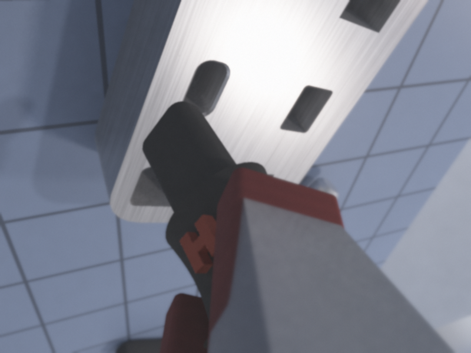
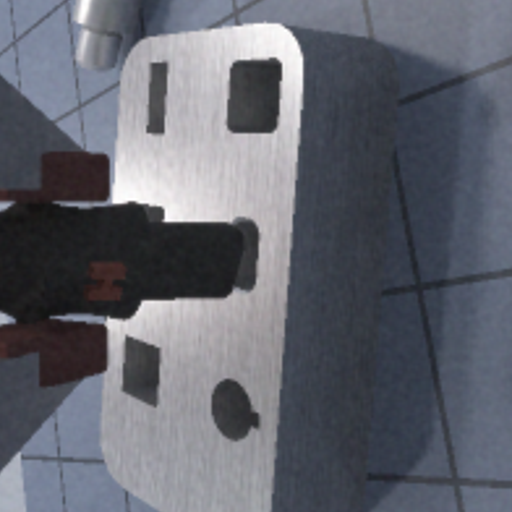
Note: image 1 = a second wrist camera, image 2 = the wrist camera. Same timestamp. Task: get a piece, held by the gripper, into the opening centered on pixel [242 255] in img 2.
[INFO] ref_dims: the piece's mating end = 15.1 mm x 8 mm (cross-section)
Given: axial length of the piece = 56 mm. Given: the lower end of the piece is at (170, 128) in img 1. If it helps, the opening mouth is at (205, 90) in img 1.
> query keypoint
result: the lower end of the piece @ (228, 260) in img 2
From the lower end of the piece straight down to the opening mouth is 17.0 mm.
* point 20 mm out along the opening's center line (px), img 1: (233, 140)
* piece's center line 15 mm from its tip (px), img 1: (199, 178)
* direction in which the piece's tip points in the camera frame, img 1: [-0.46, -0.70, 0.55]
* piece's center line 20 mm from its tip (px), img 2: (140, 261)
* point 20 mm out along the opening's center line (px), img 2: (171, 257)
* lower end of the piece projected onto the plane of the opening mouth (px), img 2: (289, 258)
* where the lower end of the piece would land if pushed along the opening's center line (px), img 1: (151, 84)

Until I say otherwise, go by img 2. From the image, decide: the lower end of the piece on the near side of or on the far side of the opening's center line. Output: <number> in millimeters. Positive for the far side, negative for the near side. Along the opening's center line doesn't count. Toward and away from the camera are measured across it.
-14

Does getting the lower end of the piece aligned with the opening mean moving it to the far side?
yes

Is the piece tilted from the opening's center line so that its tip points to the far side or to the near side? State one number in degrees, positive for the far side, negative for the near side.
-7

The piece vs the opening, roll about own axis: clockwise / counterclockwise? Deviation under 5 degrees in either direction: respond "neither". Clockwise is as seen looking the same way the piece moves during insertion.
clockwise

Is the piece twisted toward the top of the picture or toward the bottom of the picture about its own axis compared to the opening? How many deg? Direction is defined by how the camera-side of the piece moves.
16 degrees down

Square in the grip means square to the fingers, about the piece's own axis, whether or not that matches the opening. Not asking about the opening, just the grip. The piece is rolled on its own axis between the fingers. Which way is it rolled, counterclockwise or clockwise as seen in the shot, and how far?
Clockwise, 21°

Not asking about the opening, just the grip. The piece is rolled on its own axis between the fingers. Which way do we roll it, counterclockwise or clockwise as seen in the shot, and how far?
Counterclockwise, 21°

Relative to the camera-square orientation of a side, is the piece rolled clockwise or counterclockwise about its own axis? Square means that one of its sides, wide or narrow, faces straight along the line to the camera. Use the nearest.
clockwise

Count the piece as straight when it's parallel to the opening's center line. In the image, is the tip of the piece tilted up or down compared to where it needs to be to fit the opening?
down

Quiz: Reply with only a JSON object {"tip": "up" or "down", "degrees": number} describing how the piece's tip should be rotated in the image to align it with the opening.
{"tip": "up", "degrees": 2}
